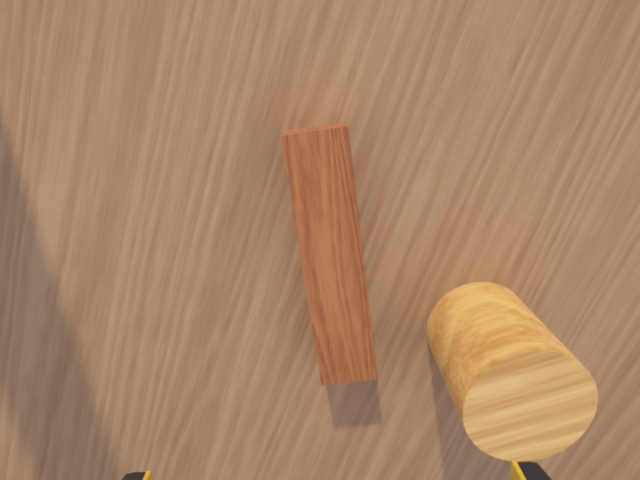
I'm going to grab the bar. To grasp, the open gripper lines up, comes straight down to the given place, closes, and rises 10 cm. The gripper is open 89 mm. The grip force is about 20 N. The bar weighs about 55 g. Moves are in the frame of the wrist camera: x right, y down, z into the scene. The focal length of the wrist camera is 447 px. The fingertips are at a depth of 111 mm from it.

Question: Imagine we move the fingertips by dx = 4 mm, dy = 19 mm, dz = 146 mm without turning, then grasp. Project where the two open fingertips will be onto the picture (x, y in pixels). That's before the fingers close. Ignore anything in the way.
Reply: (254, 376) and (408, 371)

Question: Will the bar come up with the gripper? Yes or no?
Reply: No

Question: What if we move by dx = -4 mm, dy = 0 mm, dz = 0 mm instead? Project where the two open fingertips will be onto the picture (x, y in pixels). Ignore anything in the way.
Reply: (138, 478) and (495, 468)

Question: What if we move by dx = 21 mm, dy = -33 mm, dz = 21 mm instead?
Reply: (250, 328) and (551, 319)

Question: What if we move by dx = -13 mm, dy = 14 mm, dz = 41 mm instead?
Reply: (160, 455) and (421, 448)
